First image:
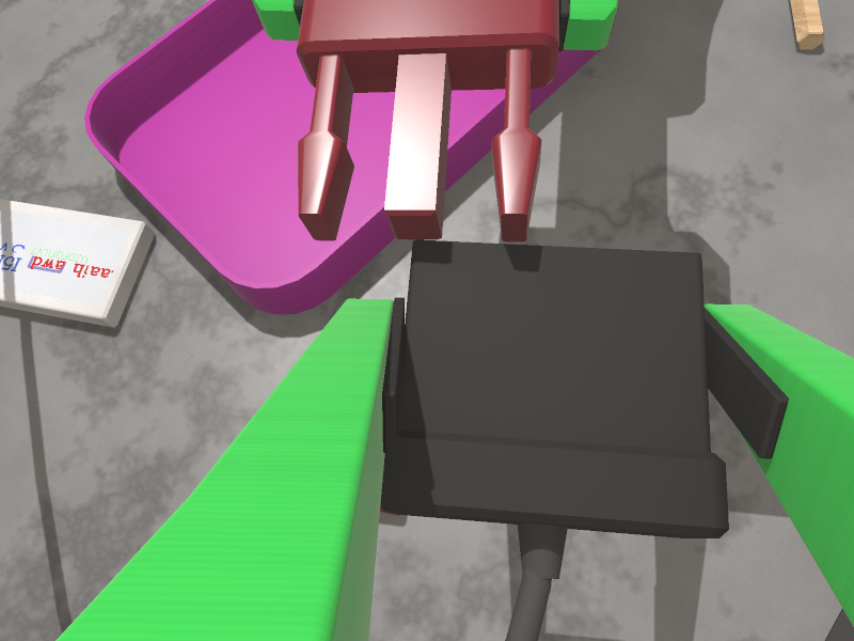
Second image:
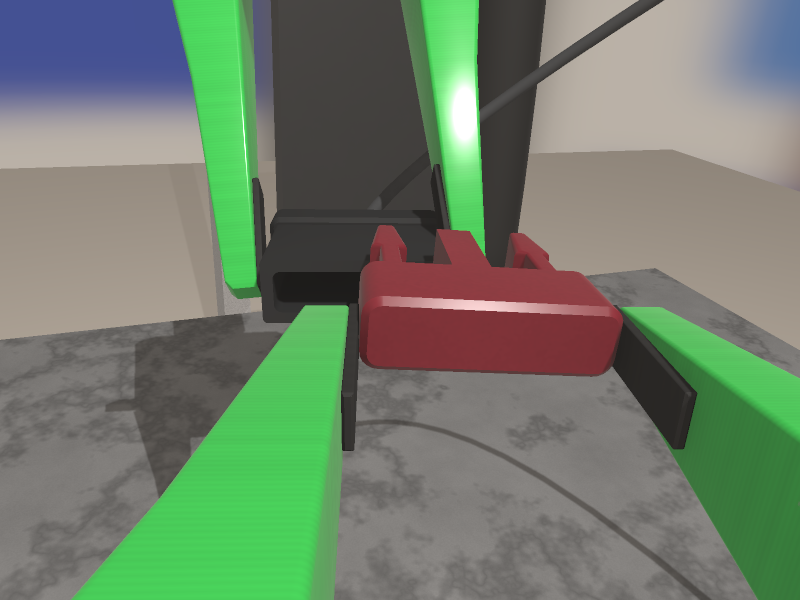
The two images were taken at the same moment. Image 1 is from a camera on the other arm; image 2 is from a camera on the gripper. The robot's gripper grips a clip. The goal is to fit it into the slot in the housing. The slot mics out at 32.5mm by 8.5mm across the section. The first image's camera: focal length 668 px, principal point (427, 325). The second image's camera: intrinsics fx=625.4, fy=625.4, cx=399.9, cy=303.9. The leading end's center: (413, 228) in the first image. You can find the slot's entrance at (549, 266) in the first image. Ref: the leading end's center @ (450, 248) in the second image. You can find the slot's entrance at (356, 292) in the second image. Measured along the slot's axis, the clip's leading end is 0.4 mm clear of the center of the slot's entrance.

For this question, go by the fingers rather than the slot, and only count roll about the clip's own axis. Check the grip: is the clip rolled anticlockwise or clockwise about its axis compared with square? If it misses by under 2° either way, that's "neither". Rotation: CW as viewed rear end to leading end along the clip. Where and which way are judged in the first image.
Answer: clockwise
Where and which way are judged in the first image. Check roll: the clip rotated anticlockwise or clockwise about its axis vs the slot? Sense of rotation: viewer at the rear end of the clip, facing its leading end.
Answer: clockwise
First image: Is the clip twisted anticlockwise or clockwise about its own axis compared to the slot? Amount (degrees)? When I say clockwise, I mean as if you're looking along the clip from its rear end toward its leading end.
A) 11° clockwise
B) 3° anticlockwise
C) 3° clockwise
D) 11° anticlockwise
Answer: C
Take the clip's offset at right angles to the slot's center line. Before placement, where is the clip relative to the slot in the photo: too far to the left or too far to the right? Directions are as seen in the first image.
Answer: It's too far to the left.
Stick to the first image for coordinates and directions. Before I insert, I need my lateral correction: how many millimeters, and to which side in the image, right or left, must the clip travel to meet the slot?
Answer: 18.3 mm, right
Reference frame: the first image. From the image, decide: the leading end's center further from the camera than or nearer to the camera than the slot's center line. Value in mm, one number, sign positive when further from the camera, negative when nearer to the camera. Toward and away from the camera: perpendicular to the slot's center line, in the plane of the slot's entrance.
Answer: -9.1
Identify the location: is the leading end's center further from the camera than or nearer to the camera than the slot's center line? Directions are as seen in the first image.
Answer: nearer
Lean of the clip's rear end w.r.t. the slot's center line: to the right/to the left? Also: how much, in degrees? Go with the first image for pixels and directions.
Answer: left, 1°
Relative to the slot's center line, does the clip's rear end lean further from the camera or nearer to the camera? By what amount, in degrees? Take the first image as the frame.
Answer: 0°
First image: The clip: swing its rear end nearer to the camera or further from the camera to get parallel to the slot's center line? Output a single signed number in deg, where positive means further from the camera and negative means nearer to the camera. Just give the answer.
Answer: 0
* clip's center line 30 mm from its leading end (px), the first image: (429, 36)
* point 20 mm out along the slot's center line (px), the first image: (553, 140)
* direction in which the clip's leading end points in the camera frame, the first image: [-0.07, 0.95, -0.30]
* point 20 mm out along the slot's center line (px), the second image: (355, 336)
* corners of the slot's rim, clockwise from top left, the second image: (272, 271), (439, 272), (437, 312), (274, 312)
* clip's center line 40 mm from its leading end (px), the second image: (493, 341)
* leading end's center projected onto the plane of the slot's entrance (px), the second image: (450, 248)
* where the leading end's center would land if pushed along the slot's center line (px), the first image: (413, 230)
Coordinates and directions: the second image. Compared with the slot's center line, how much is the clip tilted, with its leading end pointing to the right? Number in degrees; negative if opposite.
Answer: -1
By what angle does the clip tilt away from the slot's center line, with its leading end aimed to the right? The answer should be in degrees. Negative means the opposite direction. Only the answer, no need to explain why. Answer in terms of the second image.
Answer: -1
